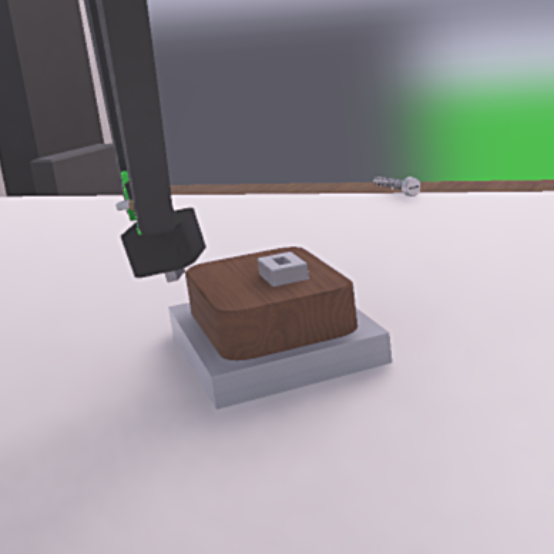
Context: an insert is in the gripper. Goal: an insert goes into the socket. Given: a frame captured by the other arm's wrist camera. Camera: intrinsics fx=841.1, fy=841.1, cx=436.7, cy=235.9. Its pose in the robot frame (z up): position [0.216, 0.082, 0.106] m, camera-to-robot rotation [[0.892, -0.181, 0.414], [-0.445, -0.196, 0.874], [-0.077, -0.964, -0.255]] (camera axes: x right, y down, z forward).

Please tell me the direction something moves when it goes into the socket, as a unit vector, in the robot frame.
[0.00, 0.00, -1.00]
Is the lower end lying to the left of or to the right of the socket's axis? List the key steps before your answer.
Lower end at (176, 276), socket at (281, 260)
Gap along the axis ≈ 0.9 mm
Pushed straight in, it lands at (177, 279)
Its miss has a component of 106.1 px to the left
Scale that way ≈ 3.18 px/mm
Offset = 106.1 / 3.18 = 33.4 mm
Answer: Left
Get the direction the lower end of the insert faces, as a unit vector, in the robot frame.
[0.15, -0.02, -0.99]
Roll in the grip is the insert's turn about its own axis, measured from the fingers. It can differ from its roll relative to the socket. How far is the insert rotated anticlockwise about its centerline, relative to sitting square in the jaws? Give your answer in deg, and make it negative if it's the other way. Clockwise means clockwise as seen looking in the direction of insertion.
-25
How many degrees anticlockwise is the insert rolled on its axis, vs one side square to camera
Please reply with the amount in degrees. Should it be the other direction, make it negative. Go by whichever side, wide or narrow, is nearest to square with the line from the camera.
-20
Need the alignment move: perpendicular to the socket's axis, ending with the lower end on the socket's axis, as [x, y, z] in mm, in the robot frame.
[33.6, -2.1, 0.0]
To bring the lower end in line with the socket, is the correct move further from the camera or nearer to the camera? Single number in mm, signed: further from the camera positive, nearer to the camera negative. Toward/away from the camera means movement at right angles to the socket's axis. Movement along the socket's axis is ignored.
4.2
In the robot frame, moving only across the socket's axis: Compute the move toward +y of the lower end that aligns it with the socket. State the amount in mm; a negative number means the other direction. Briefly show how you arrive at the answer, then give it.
Move to the right ≈ 33.4 mm, along [0.98, -0.19, 0.00]
Move further from the camera ≈ 4.2 mm, along [0.19, 0.98, 0.00]
y: 33.4 × -0.19 + 4.2 × 0.98 = -2.2 mm
Answer: -2.2
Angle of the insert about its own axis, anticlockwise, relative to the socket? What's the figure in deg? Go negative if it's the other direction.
-25
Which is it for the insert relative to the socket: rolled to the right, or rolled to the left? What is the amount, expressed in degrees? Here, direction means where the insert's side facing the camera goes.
Left, 25°
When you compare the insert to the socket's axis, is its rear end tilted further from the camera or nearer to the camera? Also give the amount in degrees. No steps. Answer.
Nearer, 1°
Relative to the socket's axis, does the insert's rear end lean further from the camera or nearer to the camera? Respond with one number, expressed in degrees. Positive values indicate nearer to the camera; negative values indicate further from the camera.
1
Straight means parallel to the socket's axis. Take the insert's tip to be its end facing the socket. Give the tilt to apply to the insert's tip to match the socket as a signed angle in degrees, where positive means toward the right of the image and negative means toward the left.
-9°
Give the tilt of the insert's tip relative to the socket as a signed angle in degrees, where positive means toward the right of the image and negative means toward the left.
+9°
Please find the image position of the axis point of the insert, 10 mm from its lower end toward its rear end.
(166, 247)
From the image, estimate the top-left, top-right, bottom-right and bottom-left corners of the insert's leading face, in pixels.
(175, 273), (185, 271), (178, 280), (167, 282)
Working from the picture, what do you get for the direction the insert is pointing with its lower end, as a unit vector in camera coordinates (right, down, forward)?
[0.22, 0.93, 0.30]
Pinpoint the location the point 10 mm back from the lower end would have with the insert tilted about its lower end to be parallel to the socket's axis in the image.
(171, 246)
